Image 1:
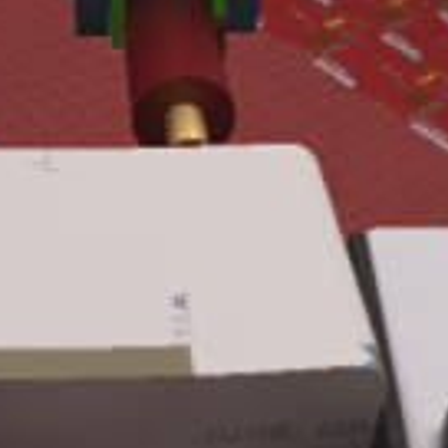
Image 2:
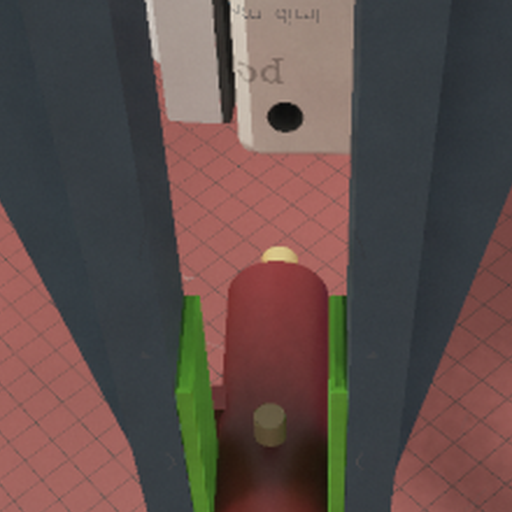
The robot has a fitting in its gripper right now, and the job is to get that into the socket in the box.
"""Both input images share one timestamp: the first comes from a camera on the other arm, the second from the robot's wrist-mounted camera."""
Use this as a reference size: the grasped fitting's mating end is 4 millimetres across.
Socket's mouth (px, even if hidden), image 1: (216, 324)
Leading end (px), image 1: (189, 152)
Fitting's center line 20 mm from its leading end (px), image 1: (171, 50)
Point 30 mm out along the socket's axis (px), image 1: (182, 119)
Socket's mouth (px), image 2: (285, 117)
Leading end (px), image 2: (279, 259)
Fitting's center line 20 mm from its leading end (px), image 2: (274, 402)
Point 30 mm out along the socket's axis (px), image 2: (280, 298)
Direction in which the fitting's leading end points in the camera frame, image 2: [0.01, -0.83, 0.55]
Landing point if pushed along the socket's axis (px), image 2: (283, 117)
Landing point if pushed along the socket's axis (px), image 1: (218, 323)

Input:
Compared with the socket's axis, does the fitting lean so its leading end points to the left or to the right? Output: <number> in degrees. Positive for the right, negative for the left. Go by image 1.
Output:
0

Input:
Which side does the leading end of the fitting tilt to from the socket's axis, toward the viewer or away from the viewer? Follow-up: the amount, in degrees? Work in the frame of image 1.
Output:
0°

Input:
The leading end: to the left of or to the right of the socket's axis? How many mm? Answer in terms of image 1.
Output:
Right, 0.2 mm

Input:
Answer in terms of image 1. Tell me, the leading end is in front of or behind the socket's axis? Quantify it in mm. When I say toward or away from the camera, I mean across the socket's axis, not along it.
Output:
0.0 mm

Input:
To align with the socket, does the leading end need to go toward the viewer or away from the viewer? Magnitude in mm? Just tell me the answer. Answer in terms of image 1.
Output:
0.0 mm
